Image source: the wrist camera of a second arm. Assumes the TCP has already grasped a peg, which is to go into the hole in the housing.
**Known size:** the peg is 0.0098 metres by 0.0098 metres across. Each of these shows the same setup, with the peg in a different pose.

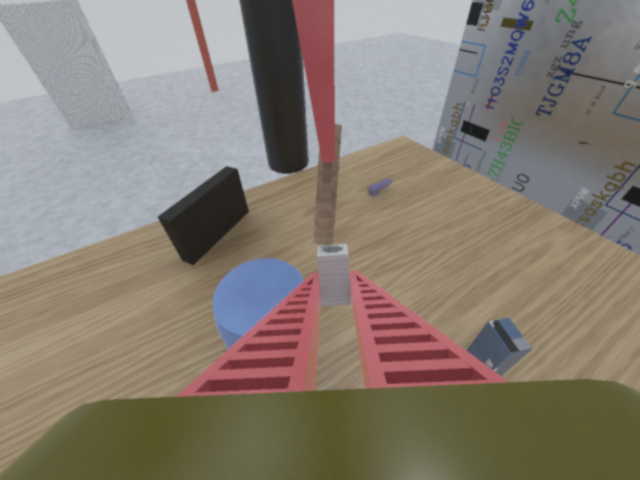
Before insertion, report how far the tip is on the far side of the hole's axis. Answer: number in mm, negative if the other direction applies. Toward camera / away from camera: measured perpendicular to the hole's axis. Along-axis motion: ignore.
6.1

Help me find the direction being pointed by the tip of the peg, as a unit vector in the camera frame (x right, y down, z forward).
[-0.06, 0.97, 0.25]

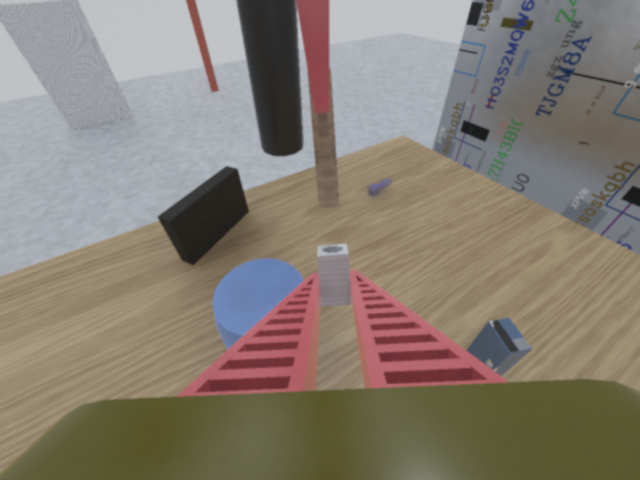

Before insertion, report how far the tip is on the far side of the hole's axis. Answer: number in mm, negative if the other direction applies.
-0.1

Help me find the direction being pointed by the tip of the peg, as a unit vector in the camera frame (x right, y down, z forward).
[0.08, 0.95, 0.29]

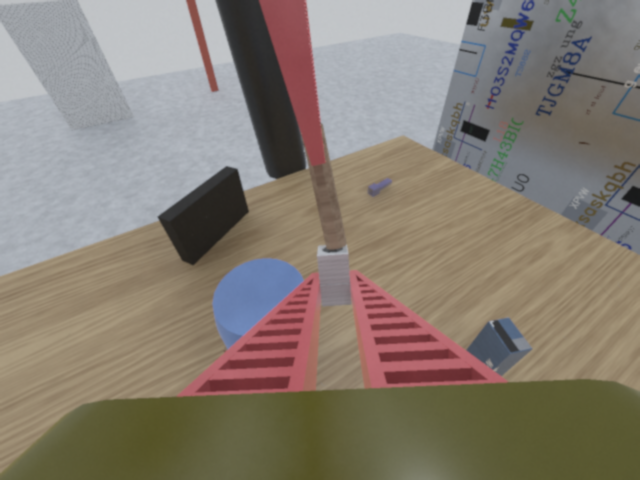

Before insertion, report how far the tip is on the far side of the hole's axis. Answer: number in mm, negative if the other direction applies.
-0.4

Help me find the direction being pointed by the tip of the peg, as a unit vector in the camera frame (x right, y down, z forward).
[0.21, 0.94, 0.26]

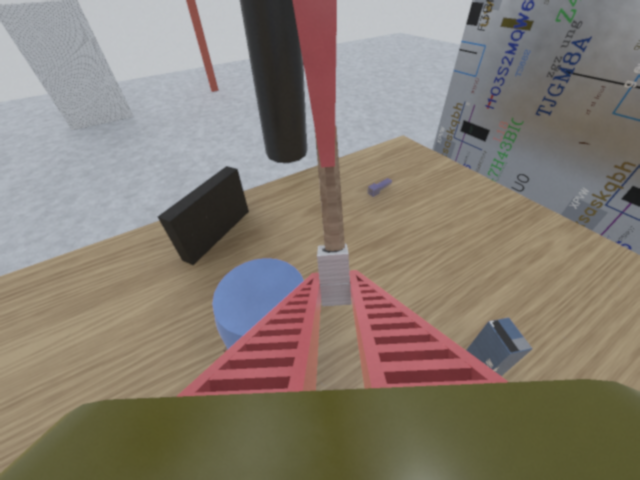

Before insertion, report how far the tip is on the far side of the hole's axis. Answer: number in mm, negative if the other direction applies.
0.6

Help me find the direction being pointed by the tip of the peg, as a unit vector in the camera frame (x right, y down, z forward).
[0.09, 0.96, 0.25]

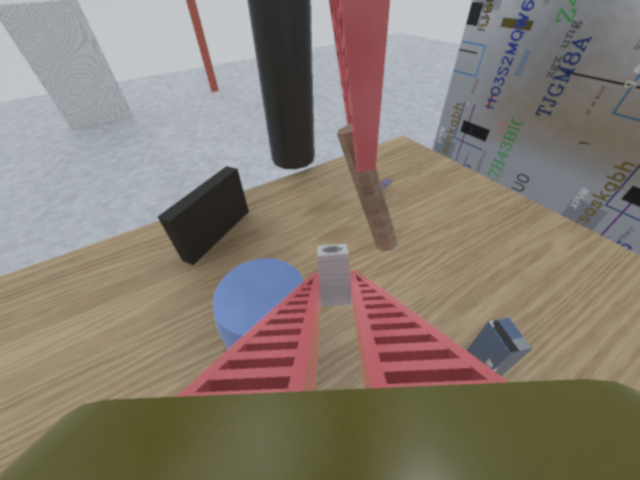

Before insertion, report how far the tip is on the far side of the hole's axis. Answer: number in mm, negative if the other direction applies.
-3.3

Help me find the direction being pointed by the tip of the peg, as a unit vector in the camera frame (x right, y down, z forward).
[0.37, 0.75, 0.55]

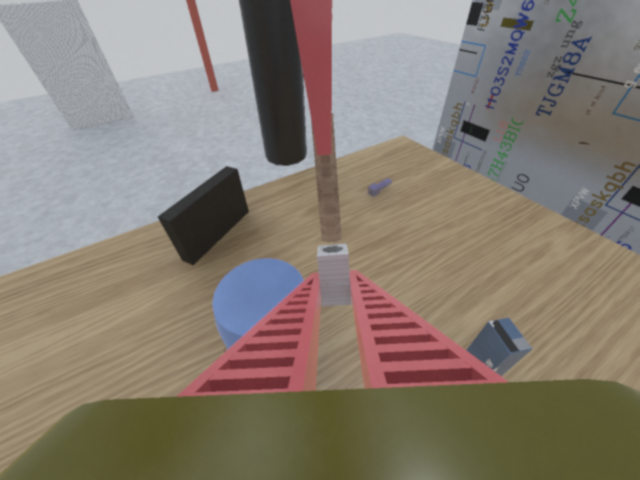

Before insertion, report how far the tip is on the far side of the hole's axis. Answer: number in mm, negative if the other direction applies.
0.0

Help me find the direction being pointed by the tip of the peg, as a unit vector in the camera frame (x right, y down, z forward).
[0.09, 0.95, 0.29]

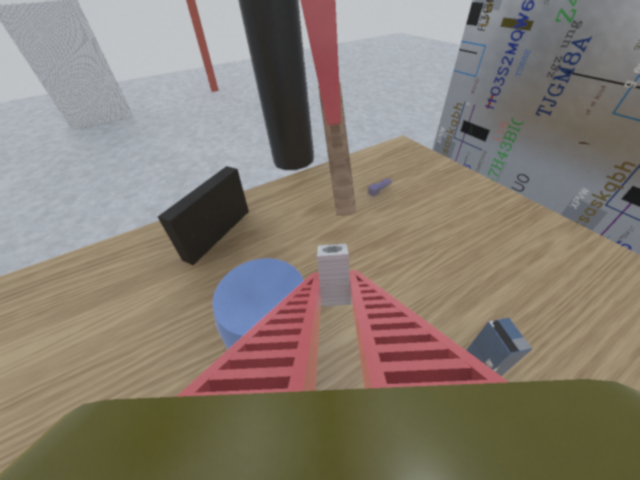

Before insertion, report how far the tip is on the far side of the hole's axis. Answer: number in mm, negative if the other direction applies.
1.0

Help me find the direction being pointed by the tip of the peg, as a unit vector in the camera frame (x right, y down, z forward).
[0.15, 0.96, 0.24]
